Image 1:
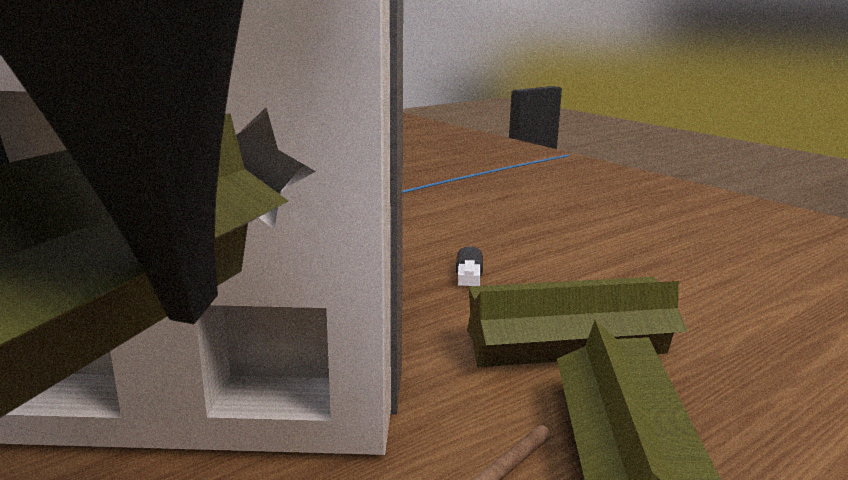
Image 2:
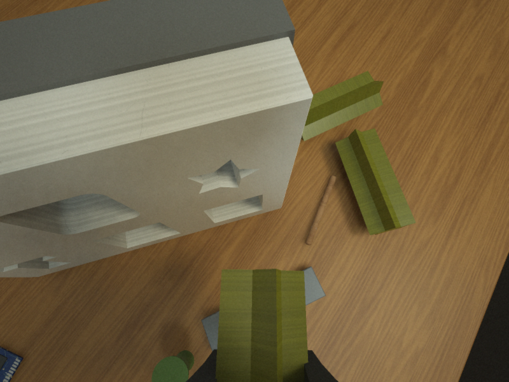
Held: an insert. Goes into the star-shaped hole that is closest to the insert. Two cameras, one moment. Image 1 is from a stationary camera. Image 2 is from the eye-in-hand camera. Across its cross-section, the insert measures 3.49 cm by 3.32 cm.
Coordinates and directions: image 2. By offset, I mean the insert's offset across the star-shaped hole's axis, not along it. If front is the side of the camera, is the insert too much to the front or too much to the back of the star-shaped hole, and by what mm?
Too much to the front, 7 mm.
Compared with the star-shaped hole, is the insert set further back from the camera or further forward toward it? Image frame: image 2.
Further forward
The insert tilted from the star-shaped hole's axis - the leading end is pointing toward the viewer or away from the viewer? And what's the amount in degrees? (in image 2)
Away, 1°
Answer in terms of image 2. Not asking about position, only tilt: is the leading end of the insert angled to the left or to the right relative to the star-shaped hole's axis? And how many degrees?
Right, 17°
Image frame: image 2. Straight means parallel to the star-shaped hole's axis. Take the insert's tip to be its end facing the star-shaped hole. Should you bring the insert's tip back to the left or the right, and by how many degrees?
The left, 17°
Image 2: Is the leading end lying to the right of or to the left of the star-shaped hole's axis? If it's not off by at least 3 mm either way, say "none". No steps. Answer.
Right
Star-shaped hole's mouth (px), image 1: (249, 170)
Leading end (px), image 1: (213, 192)
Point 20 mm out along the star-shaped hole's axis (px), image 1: (229, 189)
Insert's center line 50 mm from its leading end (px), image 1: (16, 269)
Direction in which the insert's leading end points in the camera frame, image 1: [0.31, -0.30, 0.90]
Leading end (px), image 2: (260, 270)
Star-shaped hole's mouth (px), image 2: (223, 178)
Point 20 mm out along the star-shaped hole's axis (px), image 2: (233, 215)
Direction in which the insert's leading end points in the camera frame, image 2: [0.01, -0.95, 0.32]
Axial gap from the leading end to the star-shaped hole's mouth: 48 mm
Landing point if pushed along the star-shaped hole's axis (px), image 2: (232, 169)
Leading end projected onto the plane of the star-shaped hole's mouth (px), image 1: (267, 145)
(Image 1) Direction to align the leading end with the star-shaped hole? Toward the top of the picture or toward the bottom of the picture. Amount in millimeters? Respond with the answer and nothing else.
Down, 7 mm
